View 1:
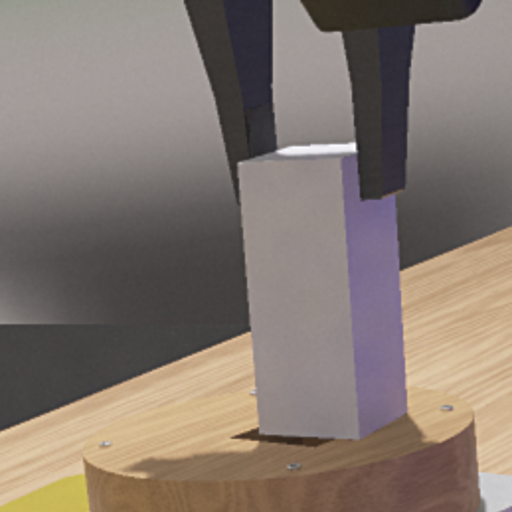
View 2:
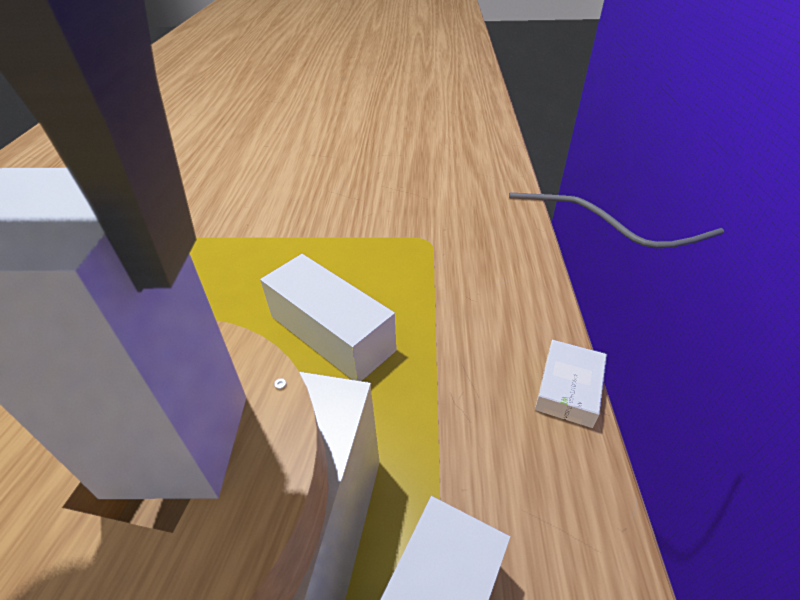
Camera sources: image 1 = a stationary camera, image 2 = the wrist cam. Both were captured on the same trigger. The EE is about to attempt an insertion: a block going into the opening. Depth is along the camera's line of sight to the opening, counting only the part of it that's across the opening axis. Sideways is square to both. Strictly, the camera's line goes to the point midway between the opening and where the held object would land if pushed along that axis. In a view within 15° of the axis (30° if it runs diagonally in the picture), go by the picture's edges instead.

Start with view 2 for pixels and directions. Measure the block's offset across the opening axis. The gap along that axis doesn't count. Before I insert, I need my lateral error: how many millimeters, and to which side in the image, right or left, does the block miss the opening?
8.4 mm, right
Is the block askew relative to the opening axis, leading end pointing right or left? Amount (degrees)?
1° left
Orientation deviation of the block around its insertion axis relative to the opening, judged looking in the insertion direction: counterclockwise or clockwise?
counterclockwise
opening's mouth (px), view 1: (307, 428)
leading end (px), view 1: (333, 423)
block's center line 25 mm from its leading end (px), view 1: (328, 346)
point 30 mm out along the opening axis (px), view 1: (298, 336)
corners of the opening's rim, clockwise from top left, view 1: (227, 438), (299, 411), (387, 419), (315, 447)
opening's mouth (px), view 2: (152, 461)
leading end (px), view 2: (179, 443)
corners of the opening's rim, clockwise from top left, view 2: (136, 403), (232, 420), (172, 533), (61, 507)
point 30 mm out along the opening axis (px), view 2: (108, 406)
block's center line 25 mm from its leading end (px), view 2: (149, 398)
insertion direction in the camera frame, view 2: [0.03, 0.73, 0.68]
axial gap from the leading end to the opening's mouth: 0.6 mm
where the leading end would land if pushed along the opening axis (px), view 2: (179, 444)
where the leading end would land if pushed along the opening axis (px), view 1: (334, 425)
